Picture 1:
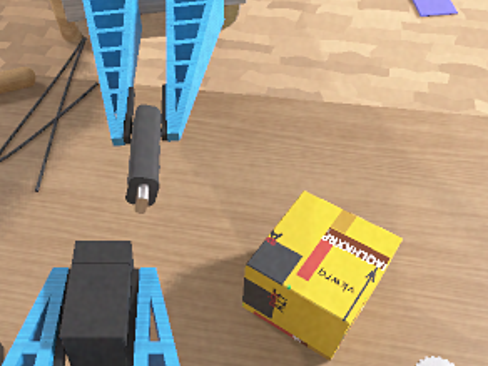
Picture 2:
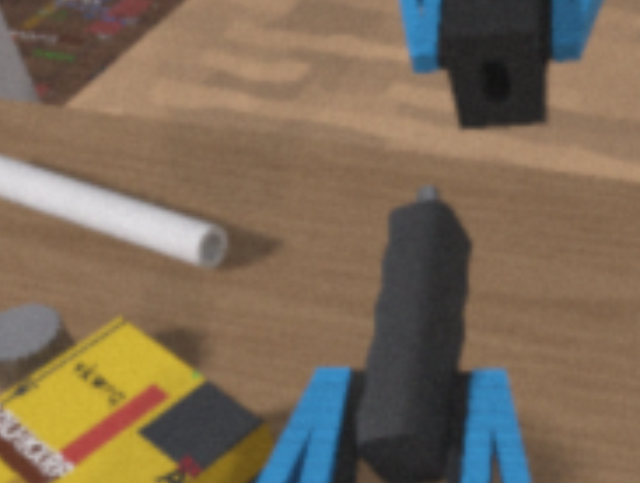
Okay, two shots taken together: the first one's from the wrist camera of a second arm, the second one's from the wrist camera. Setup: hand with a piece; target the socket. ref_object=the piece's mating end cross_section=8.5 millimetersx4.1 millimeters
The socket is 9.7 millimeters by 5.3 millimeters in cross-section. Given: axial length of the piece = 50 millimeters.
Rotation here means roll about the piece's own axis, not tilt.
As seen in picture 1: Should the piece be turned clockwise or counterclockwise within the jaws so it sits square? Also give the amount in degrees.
Counterclockwise, 19°

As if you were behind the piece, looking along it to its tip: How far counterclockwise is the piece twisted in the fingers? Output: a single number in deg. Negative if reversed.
19

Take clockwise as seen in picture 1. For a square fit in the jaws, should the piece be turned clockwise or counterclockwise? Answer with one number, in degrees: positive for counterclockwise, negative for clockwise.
19

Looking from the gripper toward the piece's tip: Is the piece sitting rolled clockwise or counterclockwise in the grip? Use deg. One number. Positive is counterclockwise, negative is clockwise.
19
